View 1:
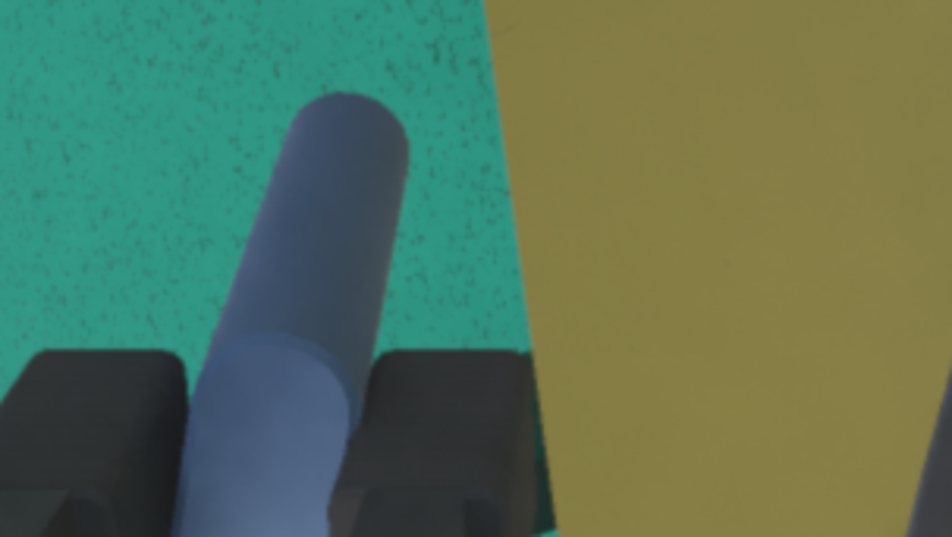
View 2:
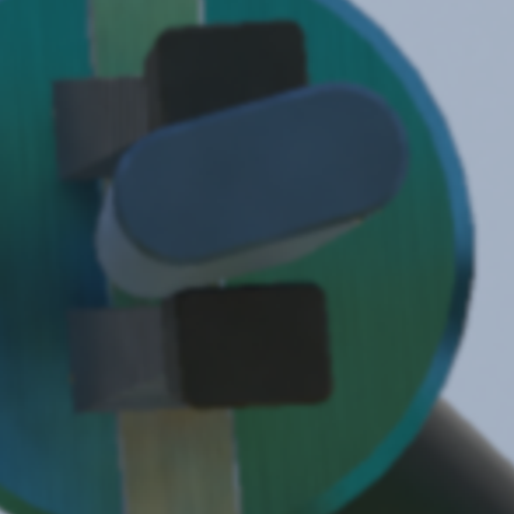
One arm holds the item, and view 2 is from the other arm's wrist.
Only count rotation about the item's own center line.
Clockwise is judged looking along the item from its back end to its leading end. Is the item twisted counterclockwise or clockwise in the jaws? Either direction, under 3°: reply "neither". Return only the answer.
Clockwise
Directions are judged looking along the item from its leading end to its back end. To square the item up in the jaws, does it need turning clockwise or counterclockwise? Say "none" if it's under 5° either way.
Clockwise
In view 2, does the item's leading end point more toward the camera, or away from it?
Toward
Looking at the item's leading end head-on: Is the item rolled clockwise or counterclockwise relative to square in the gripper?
Counterclockwise
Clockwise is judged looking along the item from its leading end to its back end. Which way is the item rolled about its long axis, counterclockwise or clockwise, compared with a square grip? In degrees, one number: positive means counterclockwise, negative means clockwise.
13
